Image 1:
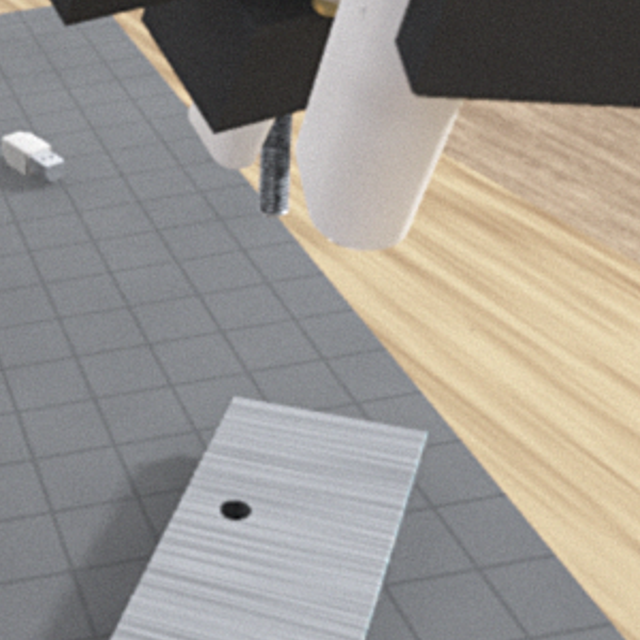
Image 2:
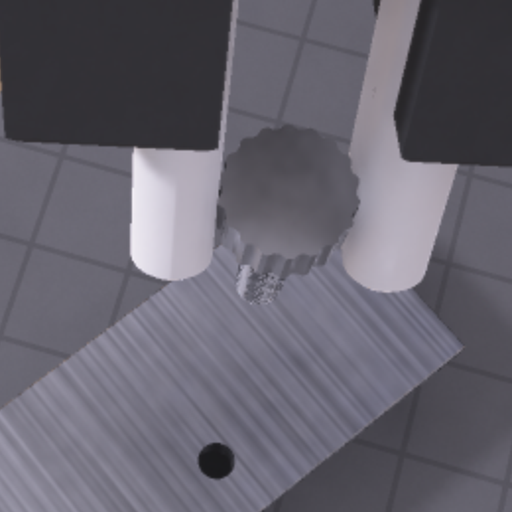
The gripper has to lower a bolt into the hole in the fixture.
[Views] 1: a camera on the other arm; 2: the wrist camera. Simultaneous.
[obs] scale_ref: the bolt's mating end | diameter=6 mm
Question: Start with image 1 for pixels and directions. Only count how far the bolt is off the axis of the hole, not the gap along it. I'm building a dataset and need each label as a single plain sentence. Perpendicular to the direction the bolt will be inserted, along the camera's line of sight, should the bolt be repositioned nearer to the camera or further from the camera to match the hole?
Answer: It should be repositioned further from the camera.
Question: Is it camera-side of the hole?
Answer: Yes.
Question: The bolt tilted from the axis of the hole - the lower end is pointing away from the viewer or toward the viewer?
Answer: Toward
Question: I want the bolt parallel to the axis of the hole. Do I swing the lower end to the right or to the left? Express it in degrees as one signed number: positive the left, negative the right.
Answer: 1
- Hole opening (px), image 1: [235, 510]
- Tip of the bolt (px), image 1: [273, 210]
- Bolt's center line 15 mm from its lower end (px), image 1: [275, 138]
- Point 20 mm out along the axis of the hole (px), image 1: [238, 443]
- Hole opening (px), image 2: [216, 460]
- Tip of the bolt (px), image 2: [258, 283]
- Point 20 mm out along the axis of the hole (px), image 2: [226, 437]
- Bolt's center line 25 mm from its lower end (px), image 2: [284, 205]
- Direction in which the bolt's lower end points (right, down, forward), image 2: [0.01, 0.19, 0.98]
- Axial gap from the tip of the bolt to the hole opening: 80.5 mm
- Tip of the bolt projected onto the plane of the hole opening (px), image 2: [208, 433]
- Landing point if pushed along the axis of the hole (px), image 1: [255, 521]
